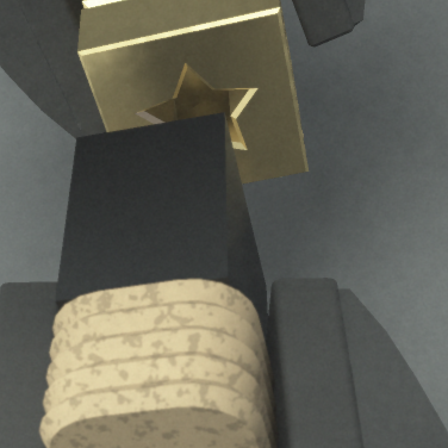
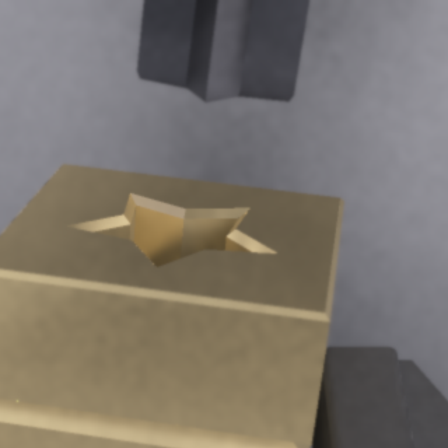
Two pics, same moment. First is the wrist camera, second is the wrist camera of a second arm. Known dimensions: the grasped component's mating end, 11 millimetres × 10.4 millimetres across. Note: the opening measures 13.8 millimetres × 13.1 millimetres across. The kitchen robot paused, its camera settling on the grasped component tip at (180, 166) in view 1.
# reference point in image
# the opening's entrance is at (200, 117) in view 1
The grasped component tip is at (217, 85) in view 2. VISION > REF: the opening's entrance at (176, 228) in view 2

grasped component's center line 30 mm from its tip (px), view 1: (175, 365)
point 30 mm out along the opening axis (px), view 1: (208, 286)
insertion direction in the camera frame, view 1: [-0.02, -0.76, 0.65]
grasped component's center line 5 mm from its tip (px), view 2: (227, 11)
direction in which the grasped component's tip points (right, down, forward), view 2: [-0.11, 0.87, 0.47]
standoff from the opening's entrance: 11.5 mm
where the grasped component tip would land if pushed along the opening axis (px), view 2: (202, 241)
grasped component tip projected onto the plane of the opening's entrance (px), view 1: (178, 107)
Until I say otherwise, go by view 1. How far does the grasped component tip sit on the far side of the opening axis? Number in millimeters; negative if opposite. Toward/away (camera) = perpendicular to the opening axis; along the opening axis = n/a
-1.6
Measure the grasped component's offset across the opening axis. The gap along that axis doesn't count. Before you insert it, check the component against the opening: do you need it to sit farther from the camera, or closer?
Farther
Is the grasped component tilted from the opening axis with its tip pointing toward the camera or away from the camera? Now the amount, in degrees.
toward, 1 degree
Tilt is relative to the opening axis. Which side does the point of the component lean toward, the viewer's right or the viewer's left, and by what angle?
The viewer's right, 2°
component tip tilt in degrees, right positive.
2
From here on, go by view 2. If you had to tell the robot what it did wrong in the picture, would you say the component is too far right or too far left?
I'd say it's too far right.
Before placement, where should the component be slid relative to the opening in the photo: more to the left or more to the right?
It should be slid more to the left.
